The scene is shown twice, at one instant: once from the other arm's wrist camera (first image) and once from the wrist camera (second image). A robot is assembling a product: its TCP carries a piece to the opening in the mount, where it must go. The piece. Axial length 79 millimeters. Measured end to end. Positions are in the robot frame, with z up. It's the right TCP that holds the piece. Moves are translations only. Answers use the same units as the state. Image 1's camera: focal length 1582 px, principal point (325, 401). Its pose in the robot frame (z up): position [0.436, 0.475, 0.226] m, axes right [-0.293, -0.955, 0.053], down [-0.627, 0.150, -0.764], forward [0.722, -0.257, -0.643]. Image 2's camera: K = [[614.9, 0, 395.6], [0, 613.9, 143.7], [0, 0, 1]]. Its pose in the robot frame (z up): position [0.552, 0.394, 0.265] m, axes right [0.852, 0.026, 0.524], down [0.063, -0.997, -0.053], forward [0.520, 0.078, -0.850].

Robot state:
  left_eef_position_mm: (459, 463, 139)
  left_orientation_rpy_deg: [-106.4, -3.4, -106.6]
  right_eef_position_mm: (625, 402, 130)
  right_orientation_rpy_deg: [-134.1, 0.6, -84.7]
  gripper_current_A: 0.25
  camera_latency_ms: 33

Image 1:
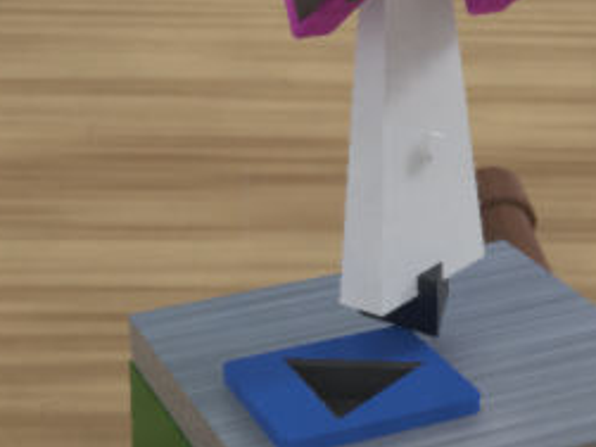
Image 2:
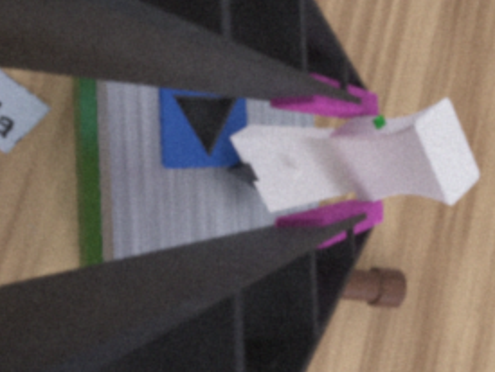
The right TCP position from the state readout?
(625, 402, 130)
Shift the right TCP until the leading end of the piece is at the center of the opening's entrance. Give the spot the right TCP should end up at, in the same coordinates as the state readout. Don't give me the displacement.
(611, 417, 132)
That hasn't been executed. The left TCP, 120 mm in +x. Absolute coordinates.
(579, 463, 139)
